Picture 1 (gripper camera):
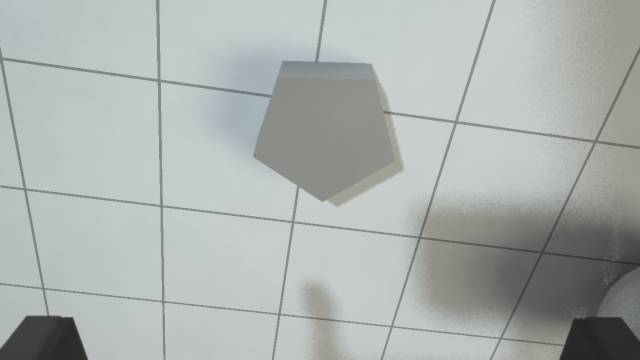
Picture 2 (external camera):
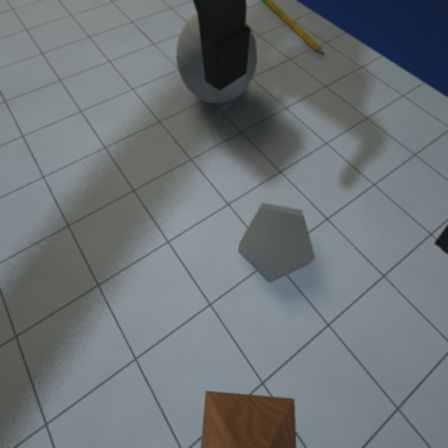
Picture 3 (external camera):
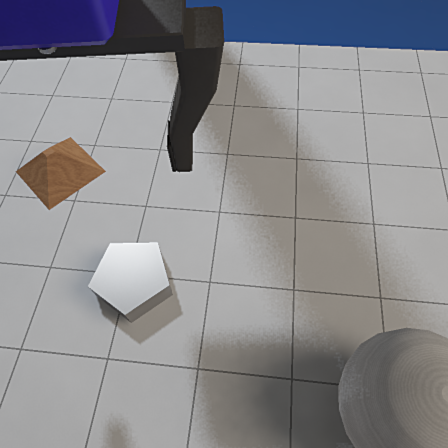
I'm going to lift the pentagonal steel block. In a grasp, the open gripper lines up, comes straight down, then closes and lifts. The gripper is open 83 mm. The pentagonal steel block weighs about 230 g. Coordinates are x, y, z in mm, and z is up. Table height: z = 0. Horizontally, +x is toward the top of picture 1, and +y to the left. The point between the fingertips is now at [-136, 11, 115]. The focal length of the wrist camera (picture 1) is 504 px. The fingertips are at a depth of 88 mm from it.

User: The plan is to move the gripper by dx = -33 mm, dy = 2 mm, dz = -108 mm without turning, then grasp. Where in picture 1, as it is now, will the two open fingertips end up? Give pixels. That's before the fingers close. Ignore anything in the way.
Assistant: [211, 182] and [423, 183]

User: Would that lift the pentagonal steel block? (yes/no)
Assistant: no
